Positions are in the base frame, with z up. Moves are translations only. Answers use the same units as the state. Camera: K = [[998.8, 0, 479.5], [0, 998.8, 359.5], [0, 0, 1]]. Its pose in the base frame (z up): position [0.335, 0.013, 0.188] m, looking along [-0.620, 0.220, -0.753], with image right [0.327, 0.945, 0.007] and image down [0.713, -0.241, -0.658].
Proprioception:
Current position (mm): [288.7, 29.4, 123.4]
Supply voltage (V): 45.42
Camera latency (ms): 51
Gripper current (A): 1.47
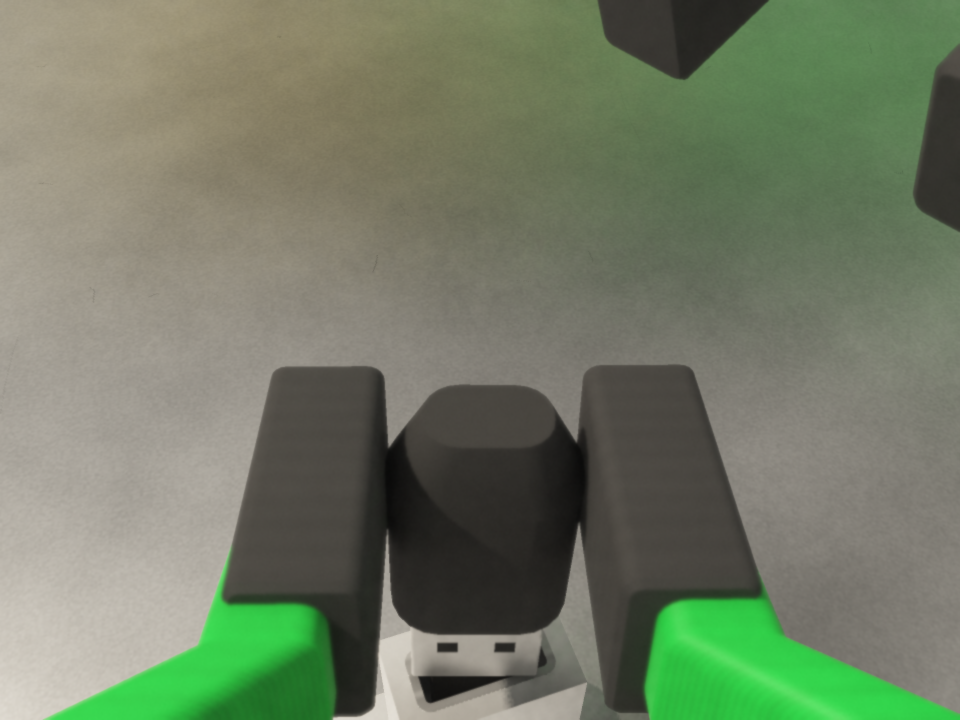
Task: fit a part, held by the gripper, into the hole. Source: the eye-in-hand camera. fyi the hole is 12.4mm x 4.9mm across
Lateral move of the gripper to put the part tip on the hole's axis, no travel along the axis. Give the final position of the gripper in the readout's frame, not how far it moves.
[289.3, 29.9, 123.4]
